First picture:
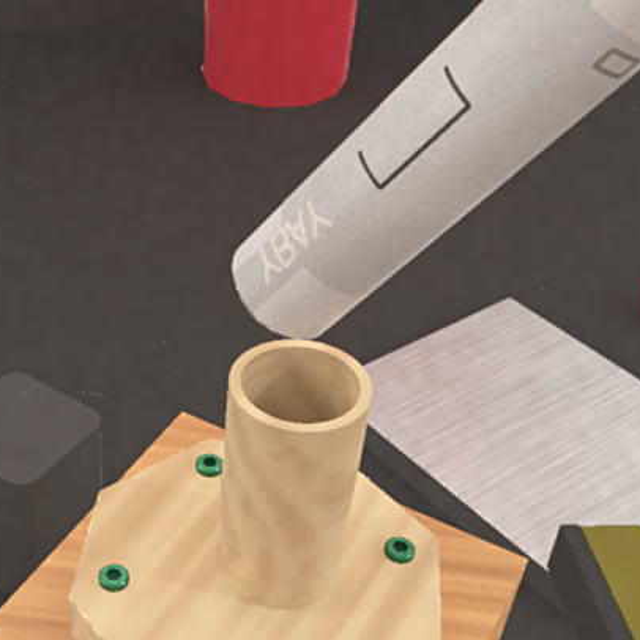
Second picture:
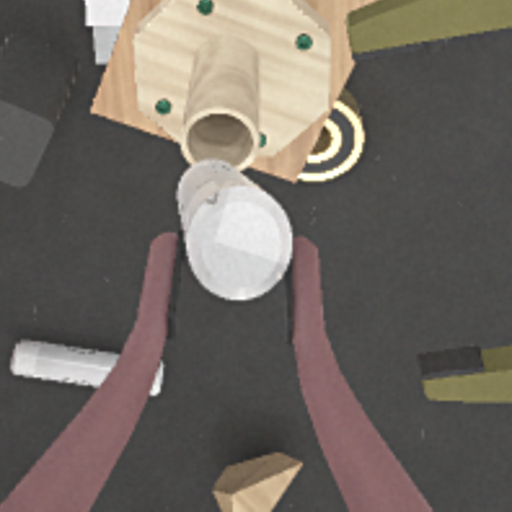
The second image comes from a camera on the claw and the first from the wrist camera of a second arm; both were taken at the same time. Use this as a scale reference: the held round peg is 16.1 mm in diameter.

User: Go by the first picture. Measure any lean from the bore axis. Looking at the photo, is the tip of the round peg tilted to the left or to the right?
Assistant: To the left.
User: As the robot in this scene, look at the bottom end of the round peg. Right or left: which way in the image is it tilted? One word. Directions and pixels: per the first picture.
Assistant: left
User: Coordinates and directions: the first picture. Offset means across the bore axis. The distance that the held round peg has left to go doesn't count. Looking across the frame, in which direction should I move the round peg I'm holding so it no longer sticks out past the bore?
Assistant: To the right.
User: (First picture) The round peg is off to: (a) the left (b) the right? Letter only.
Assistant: a
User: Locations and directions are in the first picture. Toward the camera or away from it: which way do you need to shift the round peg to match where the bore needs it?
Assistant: Toward
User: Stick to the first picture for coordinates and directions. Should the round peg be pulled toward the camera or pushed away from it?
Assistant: pulled
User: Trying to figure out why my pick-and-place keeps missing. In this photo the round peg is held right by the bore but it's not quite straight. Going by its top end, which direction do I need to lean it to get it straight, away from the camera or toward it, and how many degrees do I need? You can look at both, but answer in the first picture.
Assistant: Away from the camera, 9.0°
